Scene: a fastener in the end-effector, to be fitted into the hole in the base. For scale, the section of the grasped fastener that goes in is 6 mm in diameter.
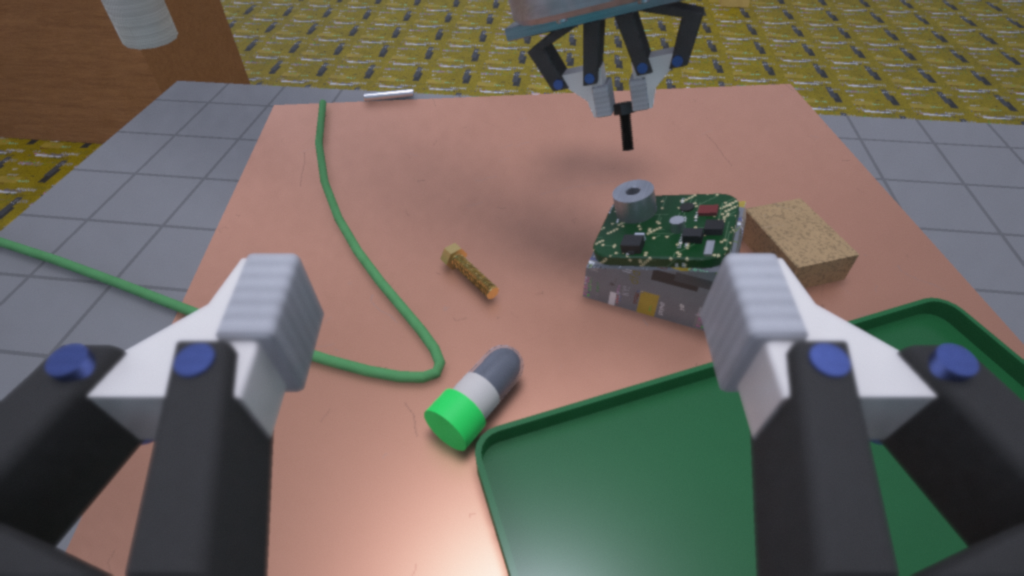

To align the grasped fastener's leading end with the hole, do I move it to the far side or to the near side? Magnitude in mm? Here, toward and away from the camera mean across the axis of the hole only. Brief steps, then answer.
Tip at (628, 150), hole at (632, 190)
Gap along the axis ≈ 23.8 mm
Pushed straight in, it lands at (635, 190)
Its miss has a component of 0.5 px to the near side
Scale that way ≈ 1.0 px/mm
Offset = 0.5 / 1.0 = 0.5 mm
So: 0.5 mm to the far side

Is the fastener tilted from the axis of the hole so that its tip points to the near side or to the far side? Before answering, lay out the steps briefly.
If it were straight, the fastener would be seen about 63° from end-on
It's seen about 81° from end-on
Its back end leans 81 - 63 = 18° to the far side, so its tip points to the near side
So: Near side
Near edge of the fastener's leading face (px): (628, 150)
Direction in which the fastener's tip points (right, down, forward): [0.17, 0.92, 0.36]
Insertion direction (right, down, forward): [0.28, 0.74, 0.61]
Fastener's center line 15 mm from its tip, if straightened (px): (623, 122)
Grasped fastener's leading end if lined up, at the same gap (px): (625, 150)
